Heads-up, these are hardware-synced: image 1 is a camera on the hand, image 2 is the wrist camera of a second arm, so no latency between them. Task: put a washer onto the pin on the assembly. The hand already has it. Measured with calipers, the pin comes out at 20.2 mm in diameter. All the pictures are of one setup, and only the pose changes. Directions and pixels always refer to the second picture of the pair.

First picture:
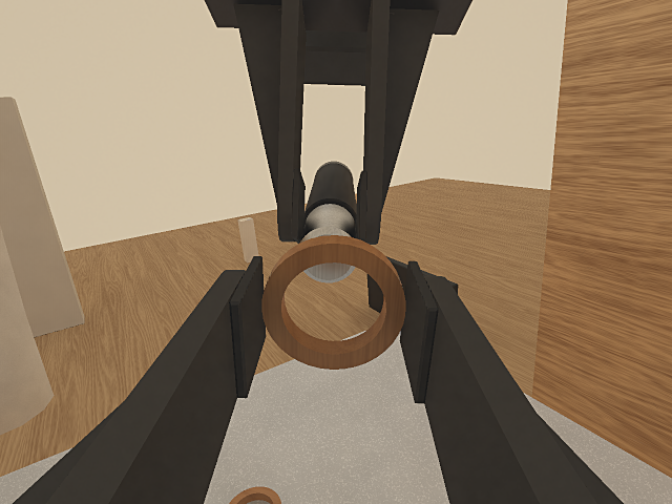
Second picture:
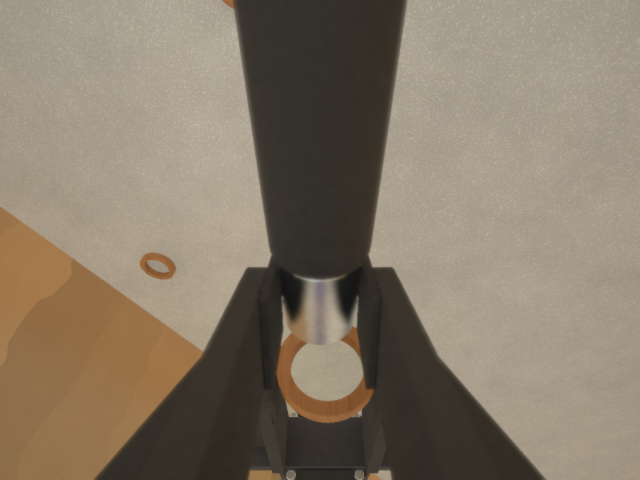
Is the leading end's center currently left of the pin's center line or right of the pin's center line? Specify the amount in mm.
right, 3 mm
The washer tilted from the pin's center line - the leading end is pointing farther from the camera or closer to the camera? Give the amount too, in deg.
farther, 0.1 degrees
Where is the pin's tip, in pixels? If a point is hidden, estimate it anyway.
(320, 316)
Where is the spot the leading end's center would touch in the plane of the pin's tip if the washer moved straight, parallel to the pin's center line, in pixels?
(328, 318)

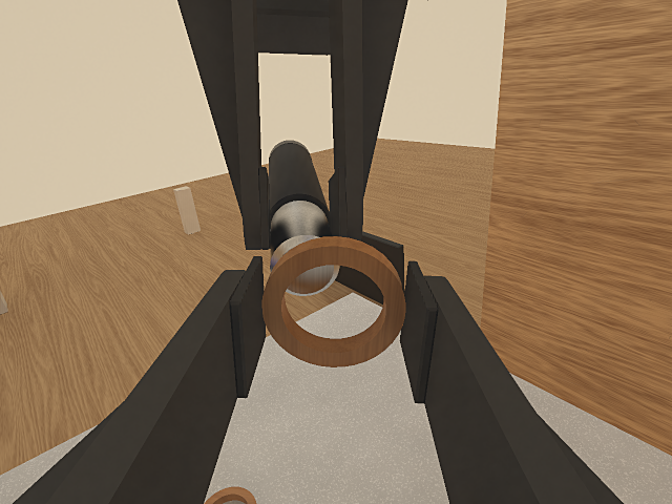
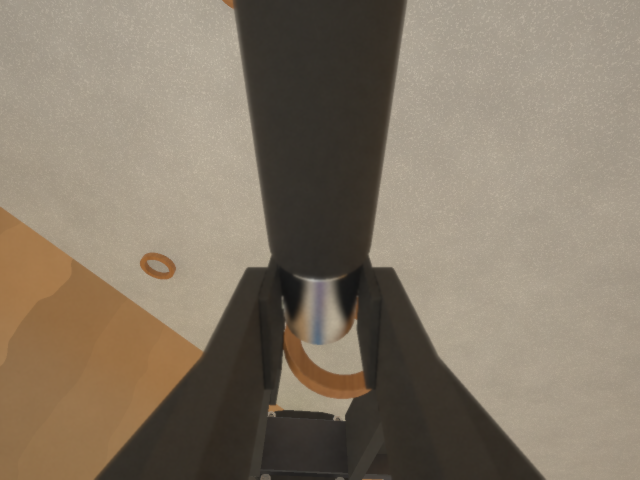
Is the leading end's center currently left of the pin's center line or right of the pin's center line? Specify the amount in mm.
right, 6 mm
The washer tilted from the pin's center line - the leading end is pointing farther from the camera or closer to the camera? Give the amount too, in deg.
farther, 2.0 degrees
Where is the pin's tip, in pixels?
(320, 316)
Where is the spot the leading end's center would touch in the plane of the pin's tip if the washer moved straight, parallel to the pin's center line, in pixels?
(341, 313)

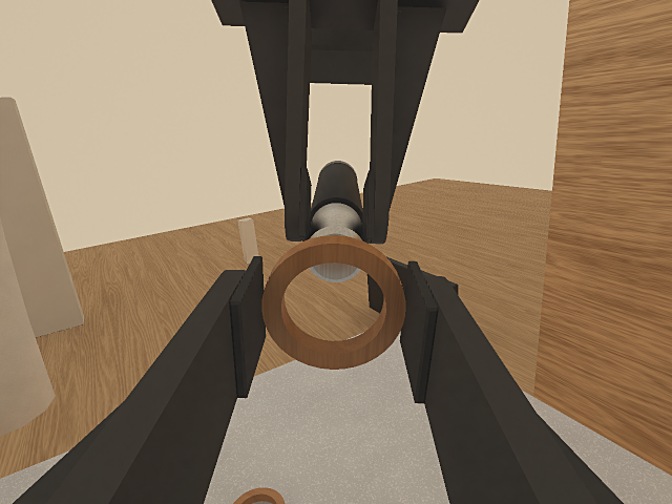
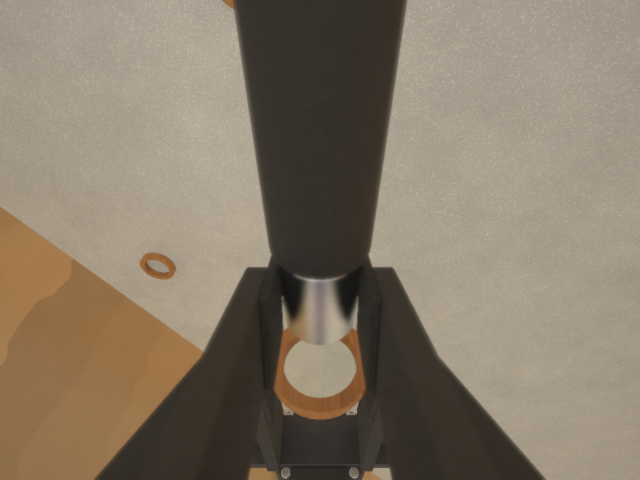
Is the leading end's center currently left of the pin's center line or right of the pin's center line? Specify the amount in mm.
0 mm
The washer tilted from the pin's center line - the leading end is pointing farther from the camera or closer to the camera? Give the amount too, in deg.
0.0 degrees
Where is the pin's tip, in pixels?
(320, 316)
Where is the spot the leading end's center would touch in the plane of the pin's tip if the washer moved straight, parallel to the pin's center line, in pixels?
(320, 316)

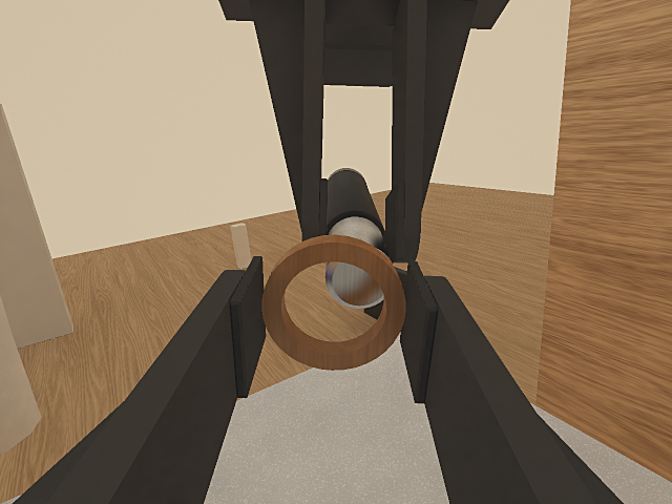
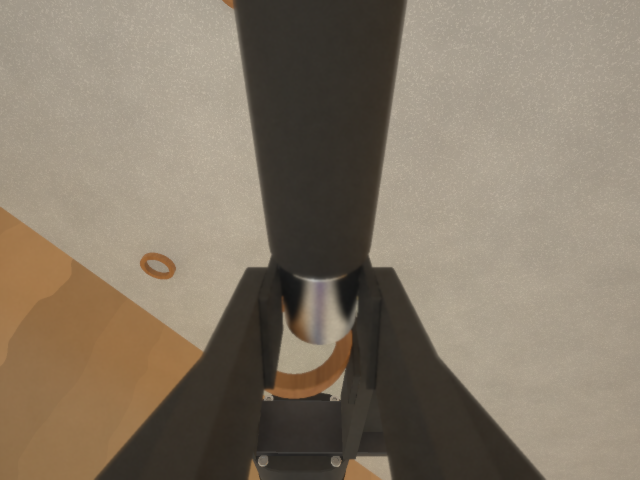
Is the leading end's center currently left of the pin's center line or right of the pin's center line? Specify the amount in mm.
left, 8 mm
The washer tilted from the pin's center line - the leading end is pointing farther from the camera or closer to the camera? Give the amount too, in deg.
farther, 0.7 degrees
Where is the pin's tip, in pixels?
(320, 316)
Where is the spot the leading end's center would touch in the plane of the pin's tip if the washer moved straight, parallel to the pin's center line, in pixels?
(294, 315)

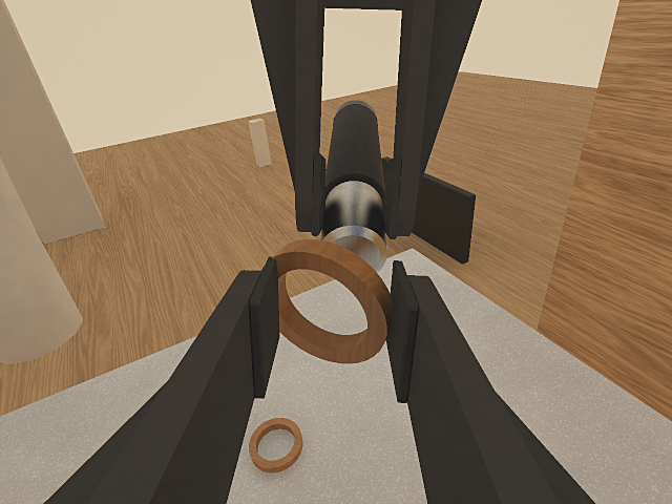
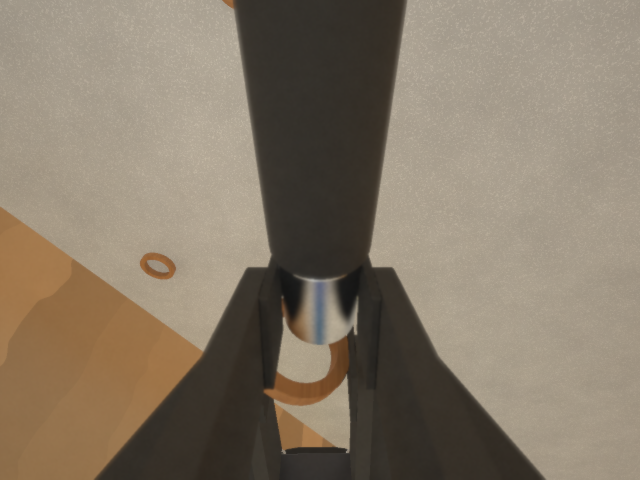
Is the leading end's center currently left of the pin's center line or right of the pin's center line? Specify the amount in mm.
left, 6 mm
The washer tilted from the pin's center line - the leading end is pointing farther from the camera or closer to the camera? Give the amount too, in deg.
closer, 1.3 degrees
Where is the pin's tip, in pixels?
(320, 316)
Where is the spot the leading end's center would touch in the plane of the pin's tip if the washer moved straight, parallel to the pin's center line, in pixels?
(299, 315)

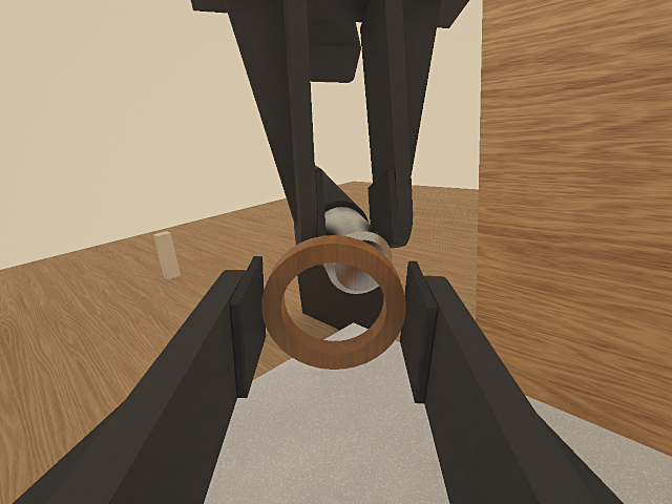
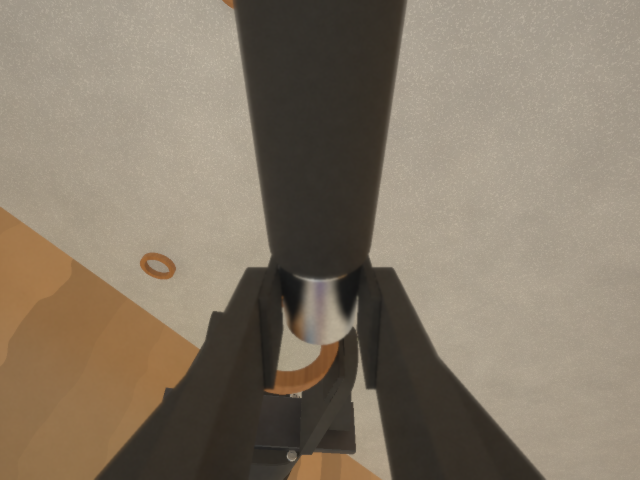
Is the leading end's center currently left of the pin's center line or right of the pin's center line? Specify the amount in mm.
left, 11 mm
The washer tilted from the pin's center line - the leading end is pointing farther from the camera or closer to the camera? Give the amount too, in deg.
closer, 2.2 degrees
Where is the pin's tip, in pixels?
(320, 316)
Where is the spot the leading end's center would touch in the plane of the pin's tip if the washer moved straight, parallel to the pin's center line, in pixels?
(282, 308)
